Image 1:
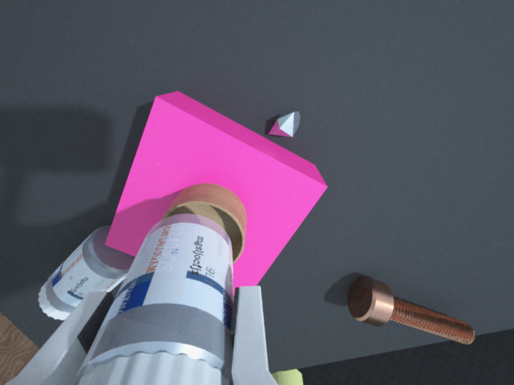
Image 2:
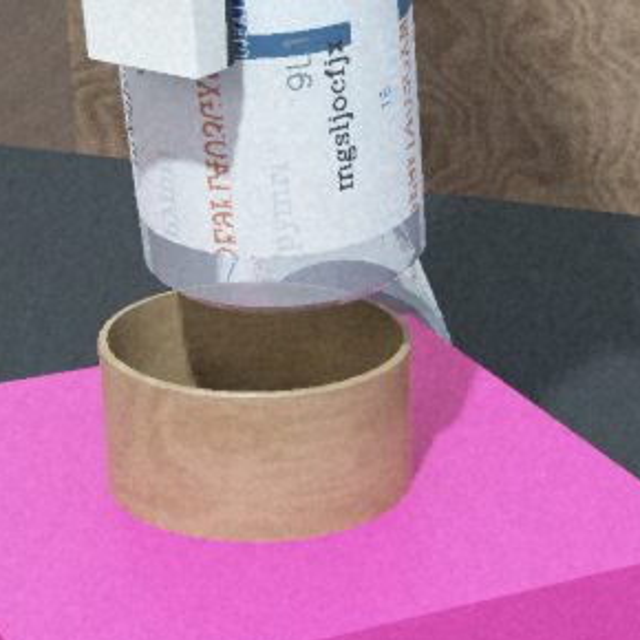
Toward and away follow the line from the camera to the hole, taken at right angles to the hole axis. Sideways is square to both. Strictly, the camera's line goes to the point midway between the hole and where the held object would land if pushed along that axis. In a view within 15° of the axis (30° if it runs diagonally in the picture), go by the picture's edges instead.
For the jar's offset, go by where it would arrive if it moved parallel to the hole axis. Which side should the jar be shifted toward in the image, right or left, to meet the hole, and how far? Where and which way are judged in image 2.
Left, 5 mm
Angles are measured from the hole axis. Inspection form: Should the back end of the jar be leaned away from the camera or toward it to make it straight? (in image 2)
The back end should be leaned 6° away from the camera.
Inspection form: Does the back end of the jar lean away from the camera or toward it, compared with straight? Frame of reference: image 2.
The back end leans 6° toward the camera.
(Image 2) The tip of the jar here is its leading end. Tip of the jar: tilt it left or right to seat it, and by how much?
Left by 4°
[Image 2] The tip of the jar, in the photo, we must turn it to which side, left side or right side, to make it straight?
left
